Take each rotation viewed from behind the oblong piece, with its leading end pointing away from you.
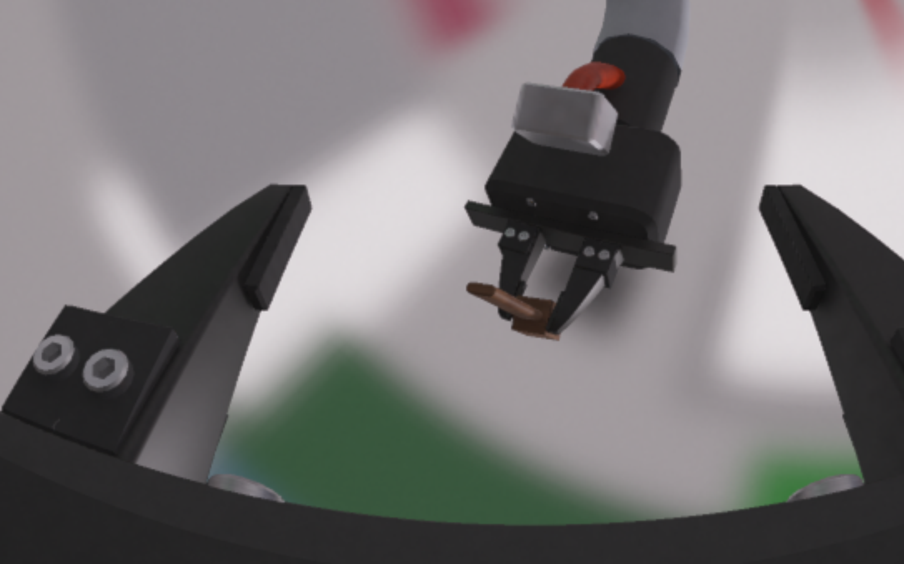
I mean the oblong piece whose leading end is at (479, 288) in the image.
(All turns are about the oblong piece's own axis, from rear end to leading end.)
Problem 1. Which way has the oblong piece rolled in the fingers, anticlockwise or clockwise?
clockwise
